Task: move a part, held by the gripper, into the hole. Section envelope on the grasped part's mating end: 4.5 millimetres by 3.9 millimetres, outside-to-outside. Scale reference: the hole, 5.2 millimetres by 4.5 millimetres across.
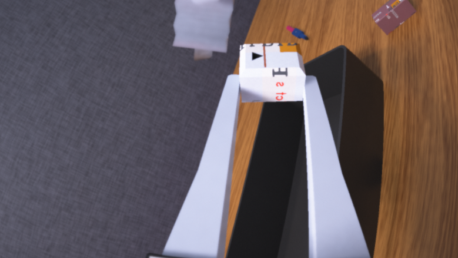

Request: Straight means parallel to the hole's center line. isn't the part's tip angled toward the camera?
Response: yes

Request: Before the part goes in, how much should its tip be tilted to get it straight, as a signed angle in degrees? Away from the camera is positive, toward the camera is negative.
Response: +7°

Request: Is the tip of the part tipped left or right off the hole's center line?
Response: Left

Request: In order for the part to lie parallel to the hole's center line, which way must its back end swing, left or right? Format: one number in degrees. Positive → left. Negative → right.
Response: 13

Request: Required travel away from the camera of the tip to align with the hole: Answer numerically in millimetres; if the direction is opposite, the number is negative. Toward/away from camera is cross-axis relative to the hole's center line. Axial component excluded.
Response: 33.0

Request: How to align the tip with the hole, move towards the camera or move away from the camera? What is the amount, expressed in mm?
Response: 33.0 mm away

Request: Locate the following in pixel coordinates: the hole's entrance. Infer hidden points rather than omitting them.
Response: [255, 56]

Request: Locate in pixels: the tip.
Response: [200, 57]

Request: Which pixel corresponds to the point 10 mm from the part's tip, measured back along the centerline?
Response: [204, 19]

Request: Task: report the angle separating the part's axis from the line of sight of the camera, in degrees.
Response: 57

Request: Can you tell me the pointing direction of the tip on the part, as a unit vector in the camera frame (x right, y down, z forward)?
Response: [-0.16, 0.74, 0.65]

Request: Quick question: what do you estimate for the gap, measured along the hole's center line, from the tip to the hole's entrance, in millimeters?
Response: 29.4

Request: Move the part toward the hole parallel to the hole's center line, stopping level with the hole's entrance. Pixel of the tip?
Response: [216, 131]
